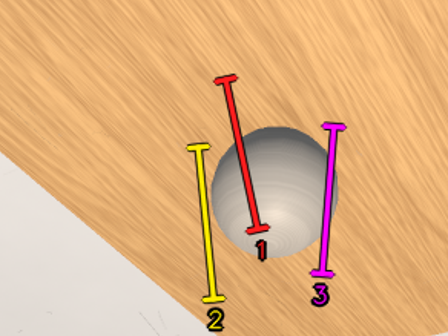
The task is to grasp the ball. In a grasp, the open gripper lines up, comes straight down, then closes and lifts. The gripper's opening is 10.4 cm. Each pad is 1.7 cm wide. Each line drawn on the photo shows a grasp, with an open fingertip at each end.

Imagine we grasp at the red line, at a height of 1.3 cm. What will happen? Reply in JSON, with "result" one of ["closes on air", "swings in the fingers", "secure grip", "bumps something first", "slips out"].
{"result": "secure grip"}
